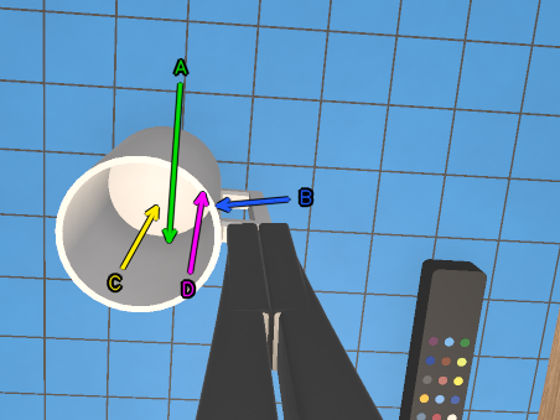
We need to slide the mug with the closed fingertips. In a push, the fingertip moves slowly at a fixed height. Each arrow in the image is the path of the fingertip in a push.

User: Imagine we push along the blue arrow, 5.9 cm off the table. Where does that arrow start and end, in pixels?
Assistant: From [287, 199] to [218, 205]

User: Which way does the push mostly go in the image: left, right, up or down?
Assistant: left

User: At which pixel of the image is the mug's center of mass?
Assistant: [164, 202]

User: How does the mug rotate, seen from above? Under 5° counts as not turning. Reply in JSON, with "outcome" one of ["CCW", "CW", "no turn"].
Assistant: {"outcome": "no turn"}
